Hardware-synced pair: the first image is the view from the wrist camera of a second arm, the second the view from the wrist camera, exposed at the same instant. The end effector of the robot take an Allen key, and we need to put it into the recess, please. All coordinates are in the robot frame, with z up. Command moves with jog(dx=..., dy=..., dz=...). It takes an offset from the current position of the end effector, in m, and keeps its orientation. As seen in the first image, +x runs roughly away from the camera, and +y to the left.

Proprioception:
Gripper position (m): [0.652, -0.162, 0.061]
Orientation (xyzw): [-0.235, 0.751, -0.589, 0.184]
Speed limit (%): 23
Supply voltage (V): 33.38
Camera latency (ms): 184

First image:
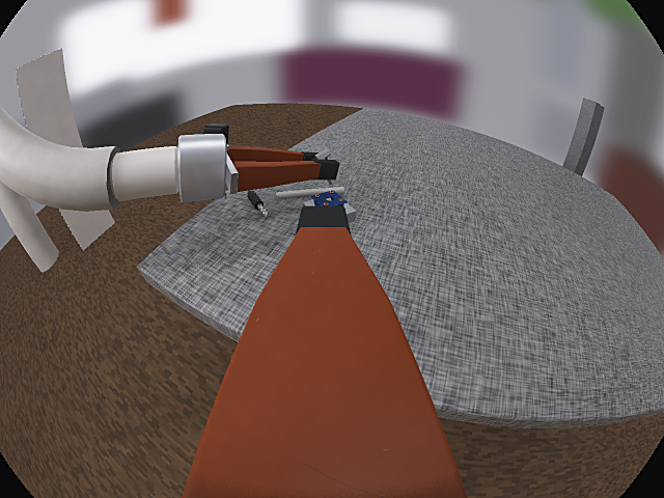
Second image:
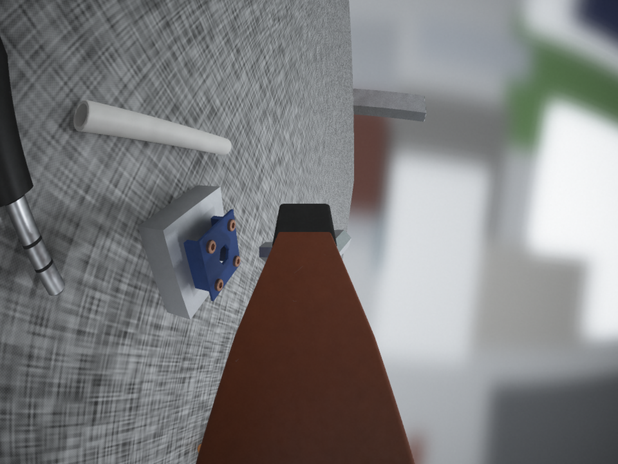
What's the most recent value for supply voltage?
33.38 V
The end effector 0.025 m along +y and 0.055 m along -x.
jog(dx=-0.055, dy=0.025, dz=0.000)
